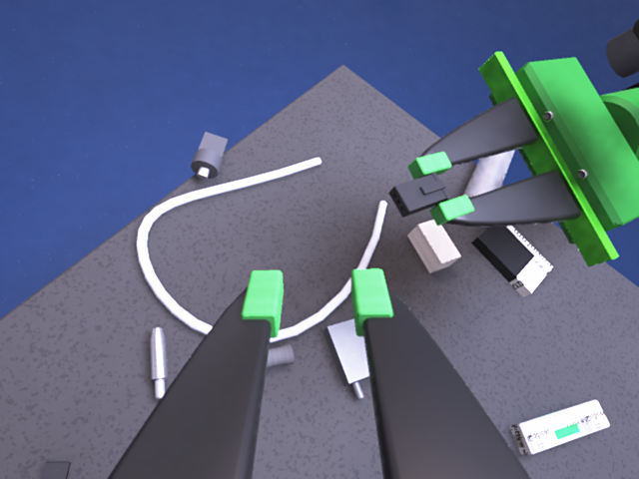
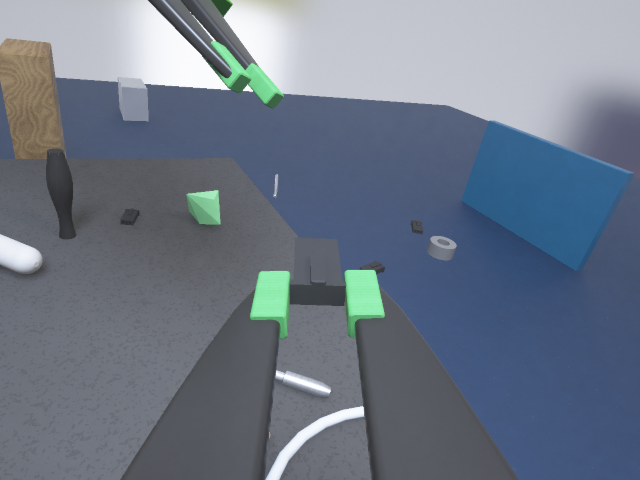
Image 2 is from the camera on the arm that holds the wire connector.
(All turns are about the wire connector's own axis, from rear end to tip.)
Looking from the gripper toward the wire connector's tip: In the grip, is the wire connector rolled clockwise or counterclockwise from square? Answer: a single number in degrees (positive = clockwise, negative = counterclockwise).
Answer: 4
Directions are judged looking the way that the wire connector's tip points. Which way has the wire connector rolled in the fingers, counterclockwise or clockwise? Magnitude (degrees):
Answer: 4 degrees clockwise
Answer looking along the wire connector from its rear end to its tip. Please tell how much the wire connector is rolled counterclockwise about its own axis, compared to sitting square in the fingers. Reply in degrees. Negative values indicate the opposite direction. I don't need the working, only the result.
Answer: -4
